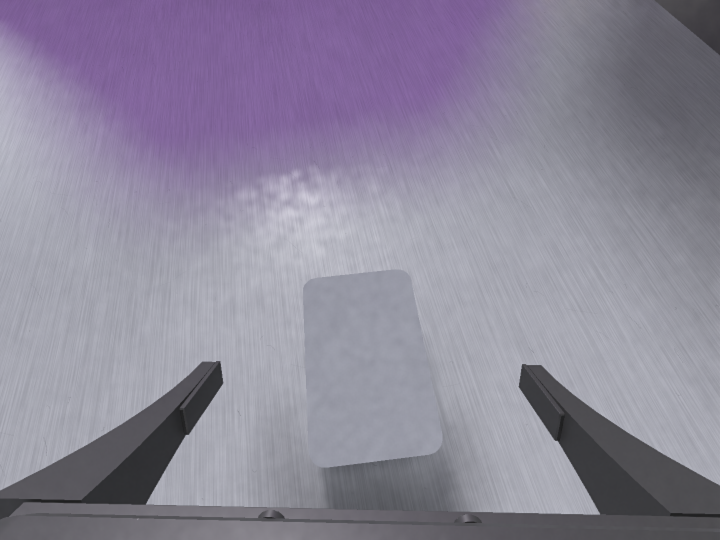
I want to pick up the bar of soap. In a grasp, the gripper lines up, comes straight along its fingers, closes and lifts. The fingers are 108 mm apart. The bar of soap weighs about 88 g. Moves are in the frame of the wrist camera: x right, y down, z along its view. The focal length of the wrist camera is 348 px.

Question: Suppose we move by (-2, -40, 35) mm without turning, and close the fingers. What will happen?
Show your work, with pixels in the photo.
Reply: Open fingertips: (248, 264) and (481, 265)
Their height above the table: 39 mm
Way in: clear.
Between the pads: nothing. They close 16 mm to the side of it.
Answer: The fingers miss it, and close on air.
